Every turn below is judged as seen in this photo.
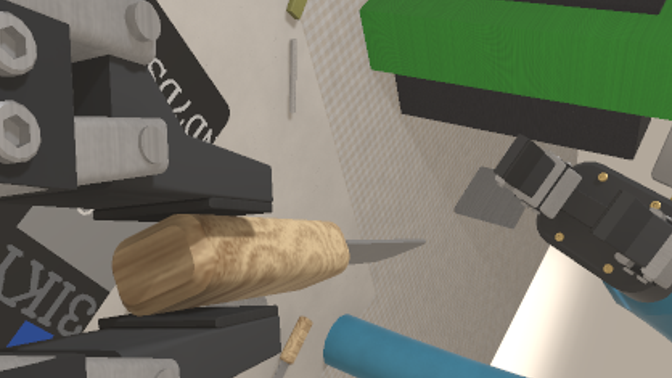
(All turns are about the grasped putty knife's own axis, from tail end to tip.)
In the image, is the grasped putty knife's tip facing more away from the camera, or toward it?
away

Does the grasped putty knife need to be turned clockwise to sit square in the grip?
yes
